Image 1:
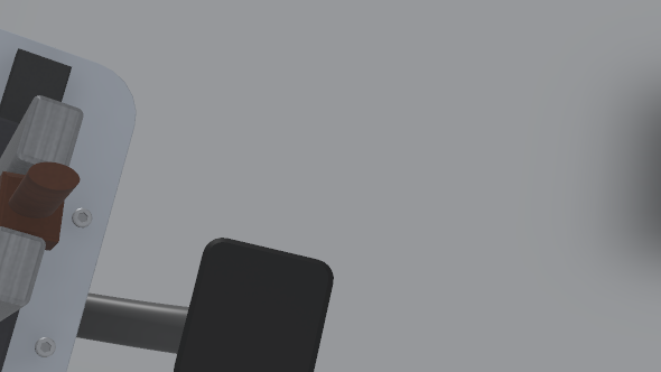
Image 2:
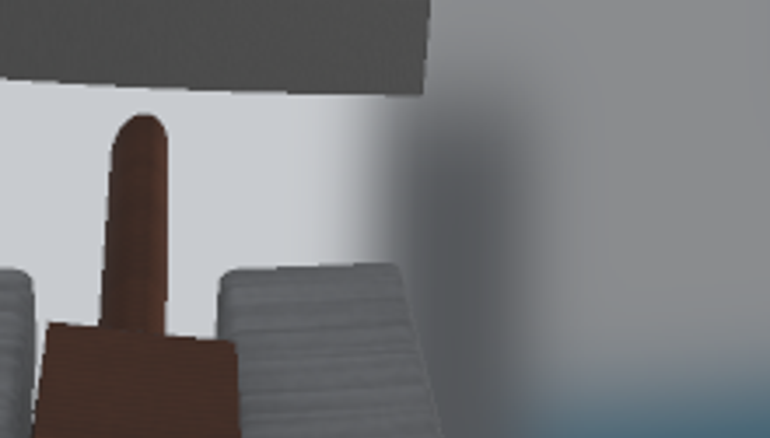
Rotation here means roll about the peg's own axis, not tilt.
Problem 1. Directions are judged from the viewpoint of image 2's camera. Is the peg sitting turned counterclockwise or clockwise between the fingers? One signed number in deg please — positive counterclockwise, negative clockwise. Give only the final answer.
-7.7
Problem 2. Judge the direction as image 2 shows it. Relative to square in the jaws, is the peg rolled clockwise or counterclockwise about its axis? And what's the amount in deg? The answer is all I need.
Clockwise, 7.7°
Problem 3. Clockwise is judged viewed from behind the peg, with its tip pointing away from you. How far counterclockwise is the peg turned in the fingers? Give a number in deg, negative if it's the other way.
-7.7
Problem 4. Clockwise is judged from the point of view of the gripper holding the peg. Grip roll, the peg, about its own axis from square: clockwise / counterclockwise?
Clockwise
